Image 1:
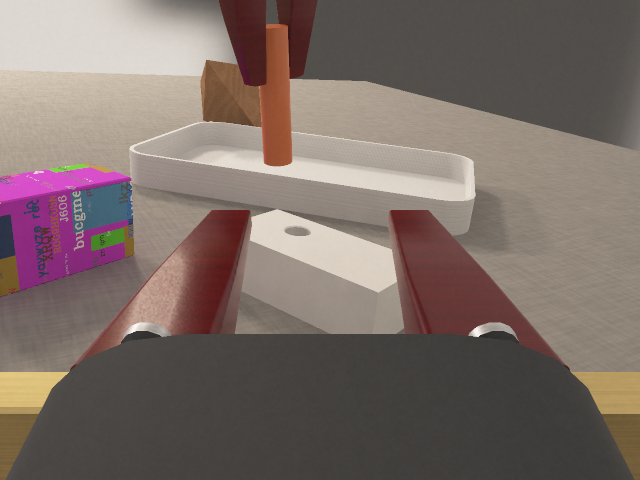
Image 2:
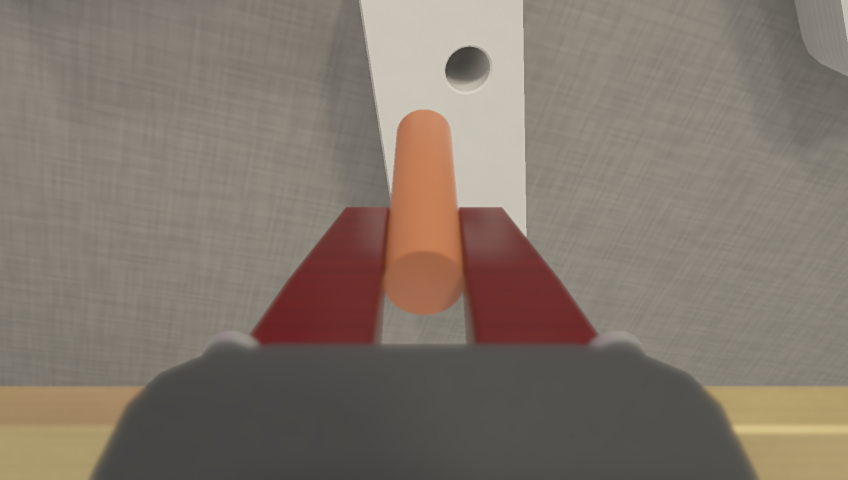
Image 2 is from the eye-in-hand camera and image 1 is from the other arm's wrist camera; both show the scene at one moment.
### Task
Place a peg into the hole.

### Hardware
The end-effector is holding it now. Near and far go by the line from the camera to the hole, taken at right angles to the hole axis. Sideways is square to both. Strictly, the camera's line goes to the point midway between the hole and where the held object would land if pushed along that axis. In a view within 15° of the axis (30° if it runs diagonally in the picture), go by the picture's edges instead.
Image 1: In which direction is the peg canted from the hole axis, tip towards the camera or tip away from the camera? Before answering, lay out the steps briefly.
If it were straight, the peg would be seen about 76° from end-on
It's seen about 70° from end-on
Its tail end leans 76 - 70 = 6° towards the camera, so its tip points away from the camera
Final answer: Away

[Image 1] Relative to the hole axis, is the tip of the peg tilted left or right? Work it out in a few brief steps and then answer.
Tip at (278, 161)
50 mm back along its center line: (271, 29)
If it were straight, that would be at (286, 28)
The difference has a component of 14.0 px left
At about 2.76 px/mm, that's 14.0 / 2.76 = 5.1 mm
Its tail end leans asin(5.1 / 50) = 6° that way, so its tip points right
Final answer: Right

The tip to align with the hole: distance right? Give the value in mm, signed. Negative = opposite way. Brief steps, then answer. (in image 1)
Tip at (278, 161), hole at (297, 230)
Gap along the axis ≈ 34.0 mm
Pushed straight in, it lands at (273, 239)
Its miss has a component of 23.9 px left
Scale that way ≈ 2.31 px/mm
Offset = 23.9 / 2.31 = 10.3 mm
Final answer: 10.3

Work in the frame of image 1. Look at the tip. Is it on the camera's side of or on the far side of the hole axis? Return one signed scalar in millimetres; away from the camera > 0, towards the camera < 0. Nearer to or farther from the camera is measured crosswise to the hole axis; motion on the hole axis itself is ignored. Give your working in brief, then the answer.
Image 1: tip at (278, 161), hole at (297, 230)
Image 2: tip at (423, 135), hole at (468, 70)
Let g be the gap along the axis, d the offset away from image 1's camera, and s the offset to the right in image 1
s ≈ -10.4 mm
In image 1 it looks 27.1 mm out along the axis: 0.93 g + 0.36 d + 0.01 s = 27.1
In image 2 it looks -14.8 mm across the axis (right is positive): 0.97 d + 0.23 s = -14.8
Solving: g = 34.2 mm, d = -12.8 mm
Final answer: -12.8
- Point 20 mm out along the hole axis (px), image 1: (301, 187)
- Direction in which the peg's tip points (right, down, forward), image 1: [0.01, 0.89, 0.46]
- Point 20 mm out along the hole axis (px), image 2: (485, 98)
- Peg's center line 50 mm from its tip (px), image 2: (423, 279)
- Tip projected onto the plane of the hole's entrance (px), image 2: (405, 80)
